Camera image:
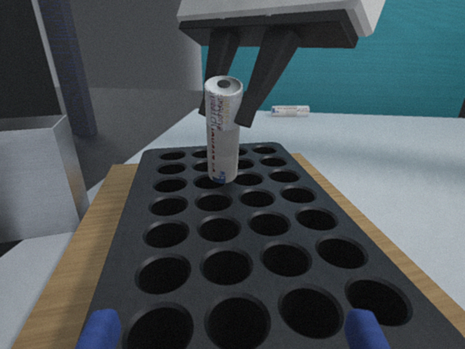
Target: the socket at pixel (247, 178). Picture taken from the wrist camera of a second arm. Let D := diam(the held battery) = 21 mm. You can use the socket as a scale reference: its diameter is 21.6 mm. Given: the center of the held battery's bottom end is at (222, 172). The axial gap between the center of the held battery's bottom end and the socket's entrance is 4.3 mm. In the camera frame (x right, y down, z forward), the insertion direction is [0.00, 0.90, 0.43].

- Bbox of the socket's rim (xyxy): [233, 171, 262, 185]
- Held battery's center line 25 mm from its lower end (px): (223, 147)
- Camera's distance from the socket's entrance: 20.5 cm
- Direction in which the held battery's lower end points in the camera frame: [-0.03, 0.68, 0.73]
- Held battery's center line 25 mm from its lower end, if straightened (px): (222, 140)
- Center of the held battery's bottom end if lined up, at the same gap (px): (247, 172)
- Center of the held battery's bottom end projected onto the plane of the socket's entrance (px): (222, 178)

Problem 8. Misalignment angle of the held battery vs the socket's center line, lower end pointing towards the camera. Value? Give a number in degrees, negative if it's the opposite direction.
-21

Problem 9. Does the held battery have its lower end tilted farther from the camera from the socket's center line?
Yes

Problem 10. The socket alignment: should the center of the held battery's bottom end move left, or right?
Right

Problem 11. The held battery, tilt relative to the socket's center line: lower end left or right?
Left
